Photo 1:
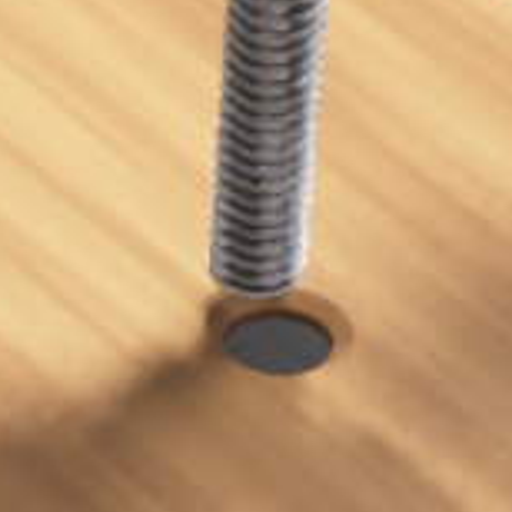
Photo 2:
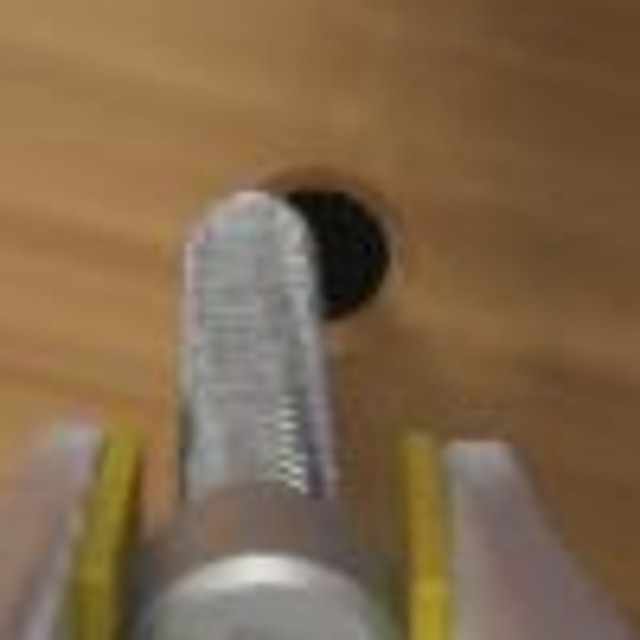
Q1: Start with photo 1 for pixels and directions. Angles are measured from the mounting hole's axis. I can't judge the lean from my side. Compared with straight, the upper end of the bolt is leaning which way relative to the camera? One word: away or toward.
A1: toward
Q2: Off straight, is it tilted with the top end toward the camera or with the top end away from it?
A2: Top toward
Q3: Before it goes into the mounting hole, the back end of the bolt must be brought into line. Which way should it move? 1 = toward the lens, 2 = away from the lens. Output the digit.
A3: 2
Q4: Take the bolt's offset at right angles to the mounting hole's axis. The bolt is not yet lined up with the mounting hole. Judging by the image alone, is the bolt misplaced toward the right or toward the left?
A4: Toward the left
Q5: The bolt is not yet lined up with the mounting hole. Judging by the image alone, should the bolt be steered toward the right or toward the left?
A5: Toward the right
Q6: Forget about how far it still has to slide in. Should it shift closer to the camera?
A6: Yes
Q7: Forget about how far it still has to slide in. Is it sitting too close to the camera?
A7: No
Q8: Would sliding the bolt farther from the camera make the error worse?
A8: Yes
